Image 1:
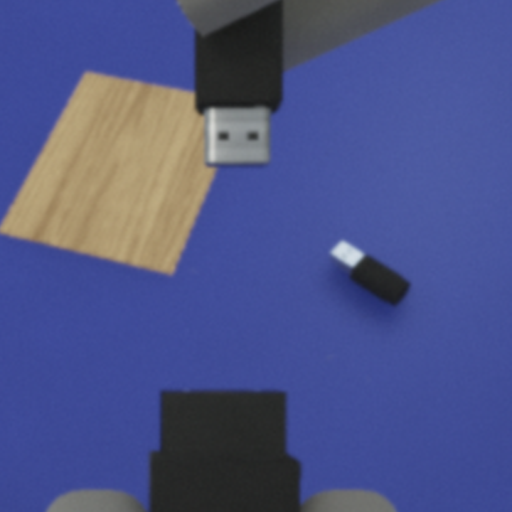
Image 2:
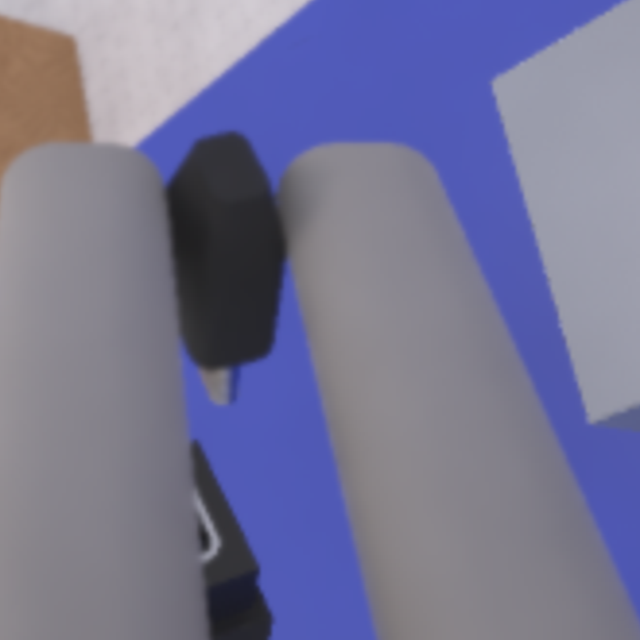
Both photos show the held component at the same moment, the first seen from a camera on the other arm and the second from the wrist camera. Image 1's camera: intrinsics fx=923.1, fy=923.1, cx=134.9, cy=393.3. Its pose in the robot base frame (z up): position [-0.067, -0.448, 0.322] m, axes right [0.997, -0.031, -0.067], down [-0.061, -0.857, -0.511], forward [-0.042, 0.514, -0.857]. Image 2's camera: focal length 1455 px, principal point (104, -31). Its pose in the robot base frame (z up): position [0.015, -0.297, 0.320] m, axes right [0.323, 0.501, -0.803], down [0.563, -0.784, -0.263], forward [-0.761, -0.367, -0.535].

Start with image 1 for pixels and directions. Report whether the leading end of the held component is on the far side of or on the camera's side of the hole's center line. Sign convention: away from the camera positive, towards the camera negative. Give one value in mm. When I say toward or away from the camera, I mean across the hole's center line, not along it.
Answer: 0.2
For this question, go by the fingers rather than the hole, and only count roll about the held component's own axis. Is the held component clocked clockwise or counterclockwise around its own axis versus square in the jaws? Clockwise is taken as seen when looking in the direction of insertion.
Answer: Counterclockwise
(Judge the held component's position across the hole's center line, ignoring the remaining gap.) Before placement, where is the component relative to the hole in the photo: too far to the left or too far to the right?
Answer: It's too far to the right.
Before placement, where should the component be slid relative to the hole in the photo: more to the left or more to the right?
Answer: It should be slid more to the left.
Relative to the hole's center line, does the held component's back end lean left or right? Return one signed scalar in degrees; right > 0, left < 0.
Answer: 0
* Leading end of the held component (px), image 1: (237, 165)
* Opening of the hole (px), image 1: (221, 391)
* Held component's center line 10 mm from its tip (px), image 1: (237, 84)
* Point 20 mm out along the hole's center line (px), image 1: (221, 230)
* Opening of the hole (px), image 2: (186, 516)
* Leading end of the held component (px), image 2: (210, 366)
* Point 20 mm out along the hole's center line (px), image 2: (196, 401)
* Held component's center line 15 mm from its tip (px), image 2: (221, 255)
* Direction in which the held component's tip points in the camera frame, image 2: [-0.01, 0.77, 0.64]
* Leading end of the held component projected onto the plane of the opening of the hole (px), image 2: (194, 533)
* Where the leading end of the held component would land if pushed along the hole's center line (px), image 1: (236, 391)
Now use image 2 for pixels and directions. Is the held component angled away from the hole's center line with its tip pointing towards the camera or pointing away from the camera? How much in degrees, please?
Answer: 0°
